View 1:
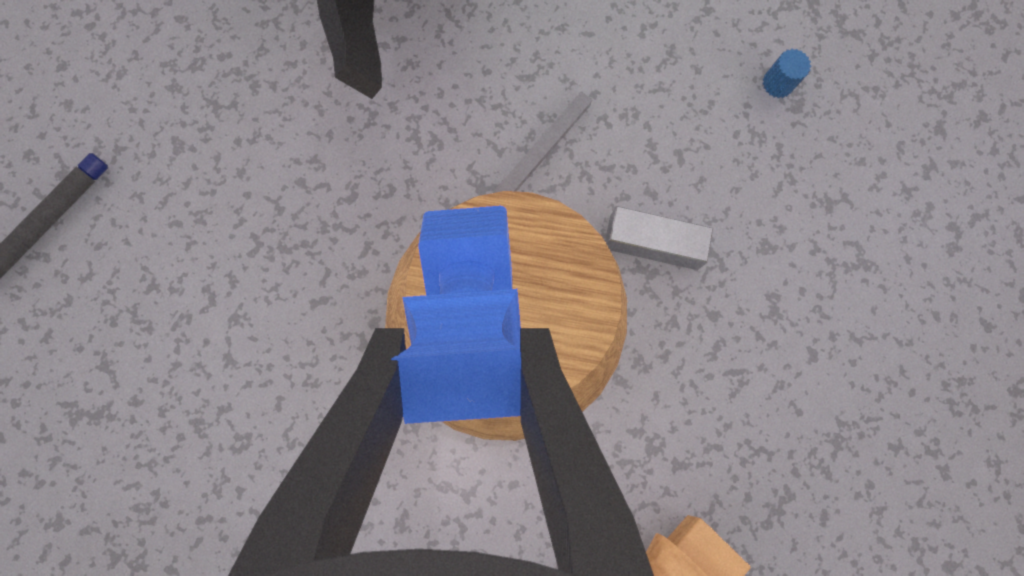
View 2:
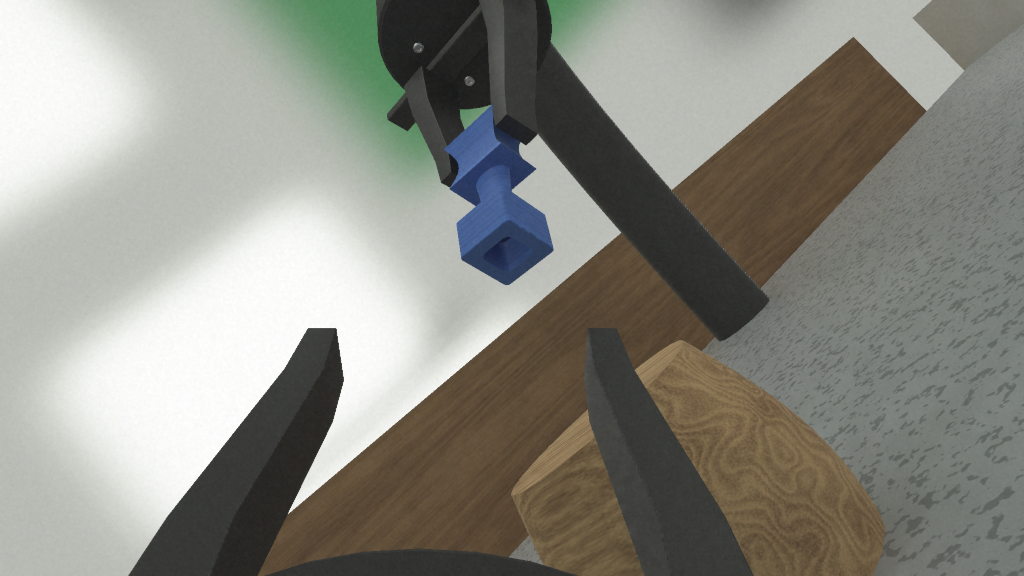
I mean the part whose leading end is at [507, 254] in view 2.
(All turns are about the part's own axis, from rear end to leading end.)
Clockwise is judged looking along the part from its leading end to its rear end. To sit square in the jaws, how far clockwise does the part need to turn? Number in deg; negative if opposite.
-5
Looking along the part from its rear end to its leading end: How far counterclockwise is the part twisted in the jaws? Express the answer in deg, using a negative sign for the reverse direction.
5
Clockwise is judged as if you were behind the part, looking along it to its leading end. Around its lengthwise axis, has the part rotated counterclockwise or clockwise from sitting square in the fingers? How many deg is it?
5° counterclockwise
